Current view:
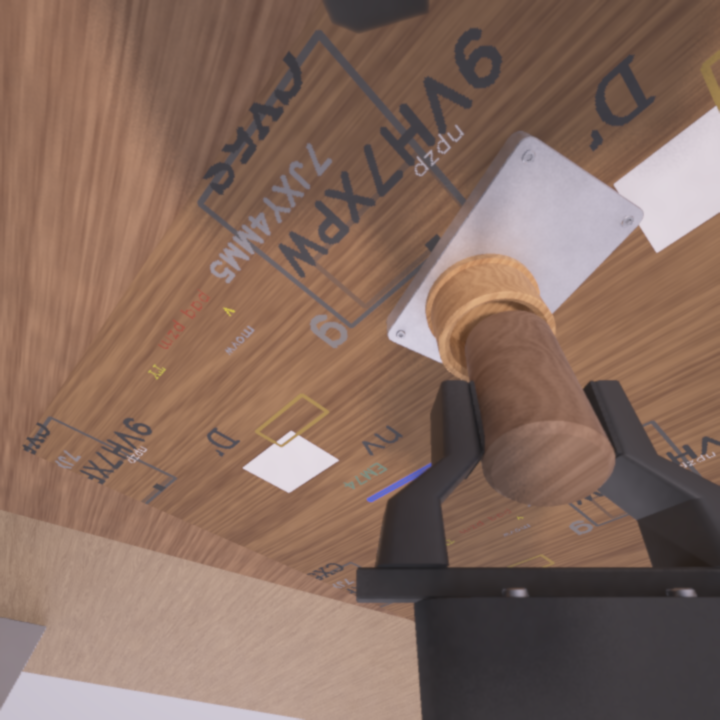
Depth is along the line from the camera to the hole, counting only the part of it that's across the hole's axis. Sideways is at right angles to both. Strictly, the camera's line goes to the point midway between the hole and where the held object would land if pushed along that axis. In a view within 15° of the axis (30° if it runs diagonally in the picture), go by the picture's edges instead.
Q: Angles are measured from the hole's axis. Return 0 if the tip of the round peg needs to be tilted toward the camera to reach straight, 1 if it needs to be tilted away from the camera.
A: 0

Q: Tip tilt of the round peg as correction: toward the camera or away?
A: As correction, the tip should be tilted 6° toward the camera.

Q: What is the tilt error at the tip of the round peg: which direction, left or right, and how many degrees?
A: Right, 4°

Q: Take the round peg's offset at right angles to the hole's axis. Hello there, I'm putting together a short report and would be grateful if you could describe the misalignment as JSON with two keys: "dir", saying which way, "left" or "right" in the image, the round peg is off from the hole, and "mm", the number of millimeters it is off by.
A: {"dir": "right", "mm": 3.4}
